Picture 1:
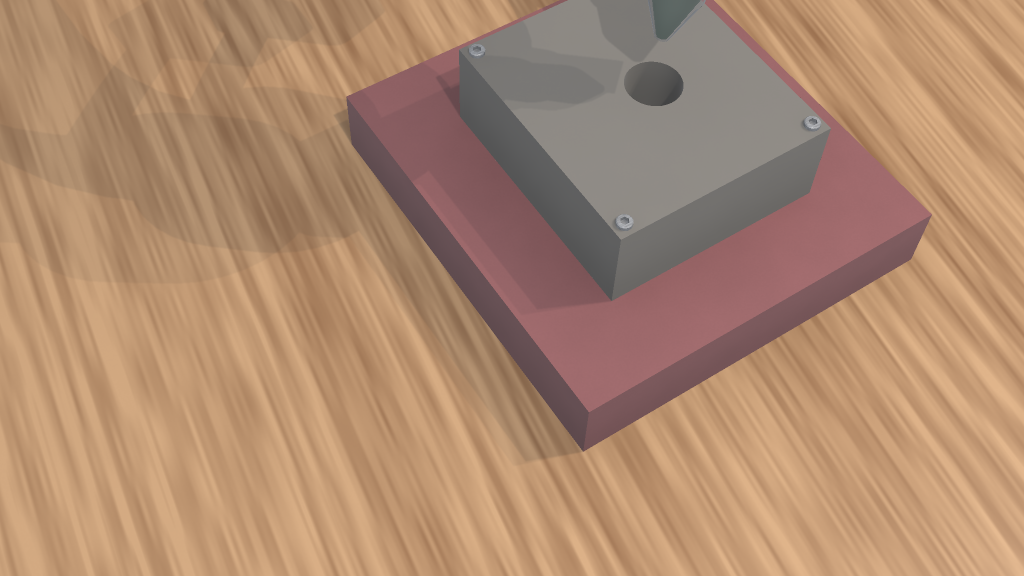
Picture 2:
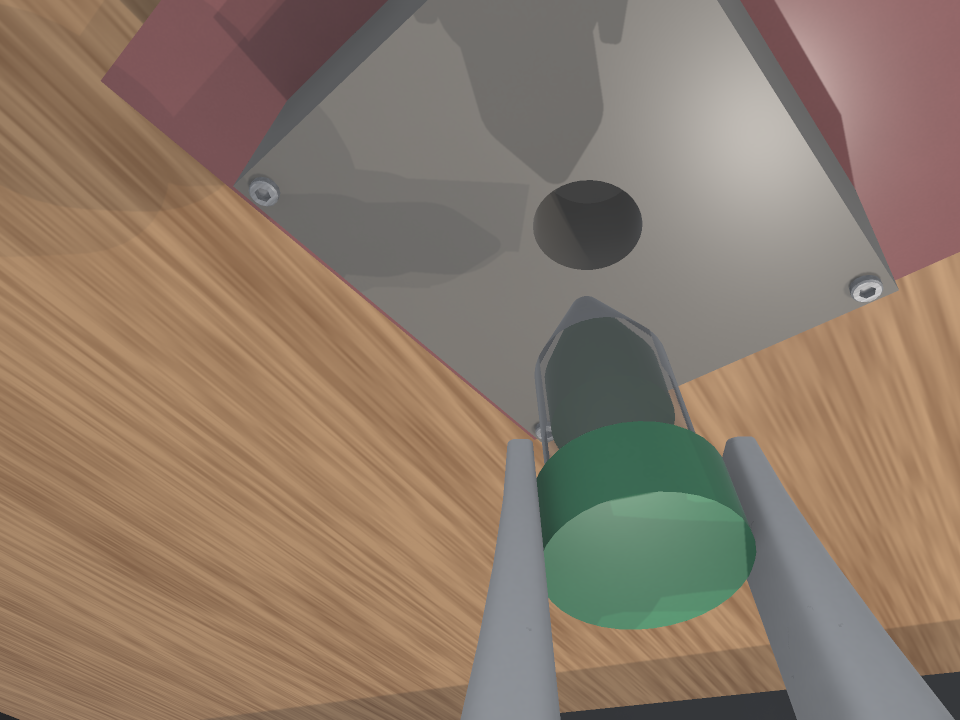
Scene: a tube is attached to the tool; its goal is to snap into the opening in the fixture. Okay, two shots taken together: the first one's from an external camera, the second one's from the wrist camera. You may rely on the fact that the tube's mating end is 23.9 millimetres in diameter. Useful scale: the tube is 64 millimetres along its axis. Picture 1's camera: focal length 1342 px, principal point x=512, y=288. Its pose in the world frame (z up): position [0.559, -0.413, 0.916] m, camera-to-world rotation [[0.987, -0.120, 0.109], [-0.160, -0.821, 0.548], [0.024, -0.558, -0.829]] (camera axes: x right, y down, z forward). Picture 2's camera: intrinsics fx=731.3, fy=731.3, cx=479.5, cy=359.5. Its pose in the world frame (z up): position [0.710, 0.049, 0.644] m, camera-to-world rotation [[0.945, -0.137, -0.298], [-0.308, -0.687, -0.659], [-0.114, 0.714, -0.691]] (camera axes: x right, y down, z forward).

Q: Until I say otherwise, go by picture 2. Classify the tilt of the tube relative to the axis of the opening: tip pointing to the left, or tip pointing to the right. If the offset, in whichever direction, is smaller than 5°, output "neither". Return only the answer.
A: Left
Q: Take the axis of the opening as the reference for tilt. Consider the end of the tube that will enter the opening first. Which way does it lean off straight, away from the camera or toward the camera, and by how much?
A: Away from the camera, 9°
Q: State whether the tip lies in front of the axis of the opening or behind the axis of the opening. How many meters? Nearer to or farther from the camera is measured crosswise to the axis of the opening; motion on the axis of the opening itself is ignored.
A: 0.0004 m behind
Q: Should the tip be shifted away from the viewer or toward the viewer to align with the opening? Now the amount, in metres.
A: 0.0004 m toward
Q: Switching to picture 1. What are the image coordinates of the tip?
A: x=661, y=37
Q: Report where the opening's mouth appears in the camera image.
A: x=653, y=83
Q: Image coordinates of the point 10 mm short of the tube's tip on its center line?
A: x=668, y=16
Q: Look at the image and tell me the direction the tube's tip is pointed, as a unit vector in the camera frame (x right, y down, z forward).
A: [-0.17, 0.66, 0.73]
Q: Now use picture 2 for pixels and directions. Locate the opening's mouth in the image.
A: x=587, y=227
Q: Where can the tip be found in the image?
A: x=585, y=308
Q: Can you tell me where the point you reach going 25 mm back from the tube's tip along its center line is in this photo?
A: x=603, y=384
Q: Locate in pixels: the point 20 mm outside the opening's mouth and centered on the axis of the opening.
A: x=585, y=283
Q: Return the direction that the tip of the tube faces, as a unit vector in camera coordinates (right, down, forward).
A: [-0.01, -0.59, 0.80]
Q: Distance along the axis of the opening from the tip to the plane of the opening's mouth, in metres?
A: 0.0274 m
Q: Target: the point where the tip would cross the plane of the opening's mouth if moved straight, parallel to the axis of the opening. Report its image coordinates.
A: x=587, y=228
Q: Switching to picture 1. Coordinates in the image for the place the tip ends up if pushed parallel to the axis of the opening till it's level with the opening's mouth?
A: x=653, y=84
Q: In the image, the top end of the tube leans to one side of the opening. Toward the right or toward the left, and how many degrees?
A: Toward the right, 7°
